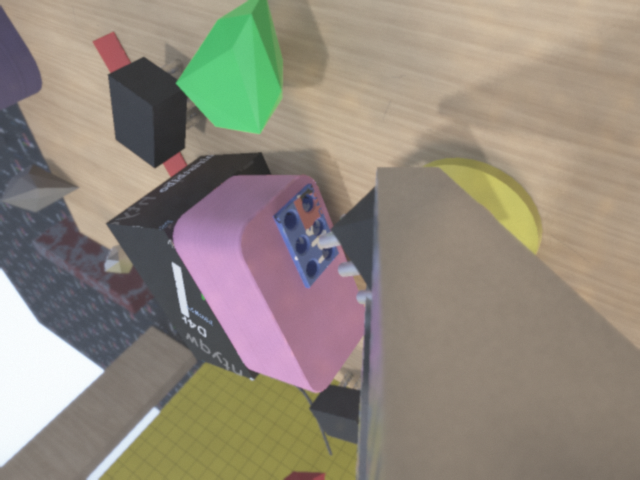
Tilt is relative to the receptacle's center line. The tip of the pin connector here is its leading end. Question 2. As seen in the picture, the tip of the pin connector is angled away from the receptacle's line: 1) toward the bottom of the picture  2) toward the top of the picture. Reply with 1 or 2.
1
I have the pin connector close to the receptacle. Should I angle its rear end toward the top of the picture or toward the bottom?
Bottom
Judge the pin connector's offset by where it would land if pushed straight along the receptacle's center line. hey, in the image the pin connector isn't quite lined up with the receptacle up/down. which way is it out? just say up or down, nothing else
down
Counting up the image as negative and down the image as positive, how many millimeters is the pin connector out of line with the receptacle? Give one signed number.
+6.7 mm
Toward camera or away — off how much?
12.0 mm toward the camera.
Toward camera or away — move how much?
12.0 mm away from the camera.
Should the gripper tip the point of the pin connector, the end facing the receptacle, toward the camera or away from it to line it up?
Toward the camera
